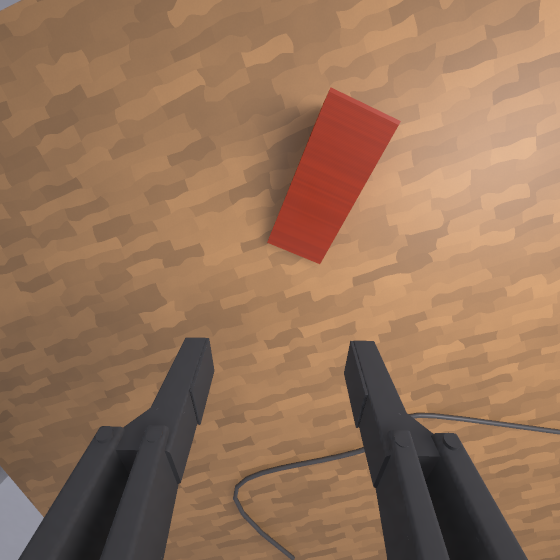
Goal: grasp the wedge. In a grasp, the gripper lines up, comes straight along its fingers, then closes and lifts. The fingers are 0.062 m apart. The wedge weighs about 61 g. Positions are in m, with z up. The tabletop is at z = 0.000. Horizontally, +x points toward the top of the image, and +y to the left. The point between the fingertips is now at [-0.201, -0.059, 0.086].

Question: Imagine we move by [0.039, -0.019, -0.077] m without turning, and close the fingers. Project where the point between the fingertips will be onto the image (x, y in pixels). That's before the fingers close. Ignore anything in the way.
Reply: [308, 243]

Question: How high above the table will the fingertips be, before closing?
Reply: 0.009 m

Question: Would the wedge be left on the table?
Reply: Yes.

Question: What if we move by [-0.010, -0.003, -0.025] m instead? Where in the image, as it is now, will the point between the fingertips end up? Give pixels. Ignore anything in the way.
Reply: [284, 347]

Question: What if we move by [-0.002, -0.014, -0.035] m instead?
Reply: [303, 325]

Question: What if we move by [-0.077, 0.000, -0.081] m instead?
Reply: [280, 383]

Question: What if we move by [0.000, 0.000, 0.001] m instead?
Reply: [279, 357]

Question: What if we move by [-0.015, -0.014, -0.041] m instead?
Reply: [303, 340]

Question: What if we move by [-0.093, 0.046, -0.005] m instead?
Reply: [200, 493]

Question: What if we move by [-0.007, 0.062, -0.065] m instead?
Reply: [189, 312]

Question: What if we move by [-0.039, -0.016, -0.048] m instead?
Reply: [304, 366]
